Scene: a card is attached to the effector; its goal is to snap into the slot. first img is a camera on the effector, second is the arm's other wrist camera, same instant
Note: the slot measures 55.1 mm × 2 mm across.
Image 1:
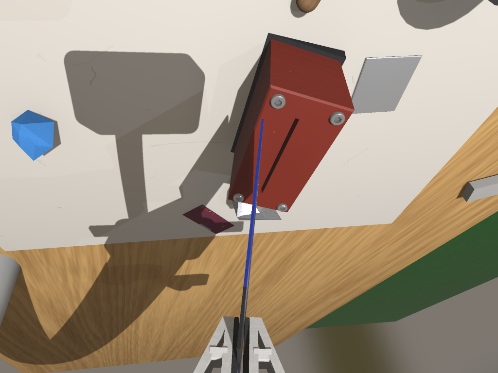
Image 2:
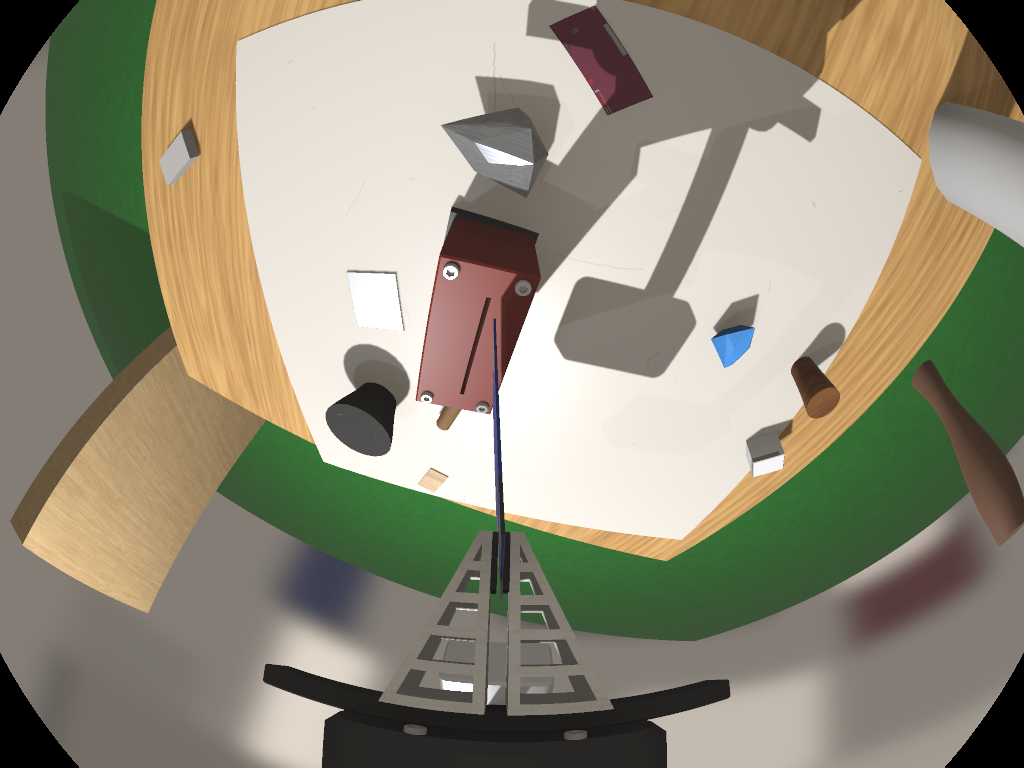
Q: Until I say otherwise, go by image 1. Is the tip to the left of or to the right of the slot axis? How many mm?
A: 9 mm left
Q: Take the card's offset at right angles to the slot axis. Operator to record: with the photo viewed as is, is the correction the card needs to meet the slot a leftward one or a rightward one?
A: Rightward
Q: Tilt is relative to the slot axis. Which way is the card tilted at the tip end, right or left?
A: Right
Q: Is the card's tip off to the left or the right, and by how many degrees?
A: The right, 2.2°
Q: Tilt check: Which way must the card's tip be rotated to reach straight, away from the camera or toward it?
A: The tip must be rotated 2.6° away from the camera.
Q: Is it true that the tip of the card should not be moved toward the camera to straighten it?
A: Yes
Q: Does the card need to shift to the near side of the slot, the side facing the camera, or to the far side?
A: far
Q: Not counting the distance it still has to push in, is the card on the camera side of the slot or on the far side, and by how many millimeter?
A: On the camera side, 6 mm.
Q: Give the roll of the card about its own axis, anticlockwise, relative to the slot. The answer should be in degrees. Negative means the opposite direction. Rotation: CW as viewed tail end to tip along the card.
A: 14.0
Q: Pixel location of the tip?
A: (259, 163)
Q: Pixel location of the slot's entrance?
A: (276, 160)
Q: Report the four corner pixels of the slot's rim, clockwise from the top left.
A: (295, 118), (299, 120), (262, 192), (259, 192)
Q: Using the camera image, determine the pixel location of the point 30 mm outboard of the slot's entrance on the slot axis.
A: (276, 206)
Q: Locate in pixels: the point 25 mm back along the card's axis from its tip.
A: (254, 204)
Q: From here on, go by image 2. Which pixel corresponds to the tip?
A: (494, 372)
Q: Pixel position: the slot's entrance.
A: (473, 351)
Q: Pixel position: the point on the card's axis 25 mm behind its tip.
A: (495, 415)
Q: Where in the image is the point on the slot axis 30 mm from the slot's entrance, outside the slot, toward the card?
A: (468, 401)
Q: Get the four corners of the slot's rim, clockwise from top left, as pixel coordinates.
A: (486, 297), (491, 299), (464, 394), (460, 393)
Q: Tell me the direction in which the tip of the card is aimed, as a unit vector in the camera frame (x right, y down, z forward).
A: [-0.06, -0.66, 0.75]
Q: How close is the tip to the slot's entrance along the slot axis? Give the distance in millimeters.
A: 8 mm
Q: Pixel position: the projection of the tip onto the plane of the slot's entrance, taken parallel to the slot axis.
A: (494, 360)
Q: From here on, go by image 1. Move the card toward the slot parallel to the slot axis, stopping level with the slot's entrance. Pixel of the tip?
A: (259, 152)
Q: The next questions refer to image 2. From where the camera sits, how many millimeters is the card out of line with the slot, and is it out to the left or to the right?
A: 9 mm, to the right
